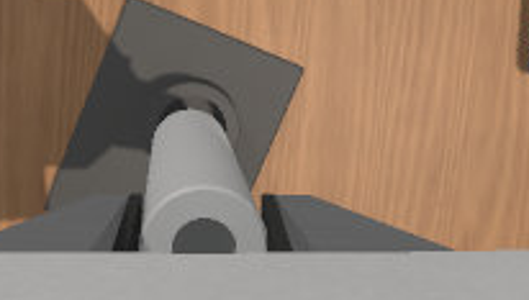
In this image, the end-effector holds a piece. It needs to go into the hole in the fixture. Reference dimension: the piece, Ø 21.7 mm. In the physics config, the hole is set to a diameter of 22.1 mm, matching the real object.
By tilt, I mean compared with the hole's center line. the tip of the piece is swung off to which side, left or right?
left
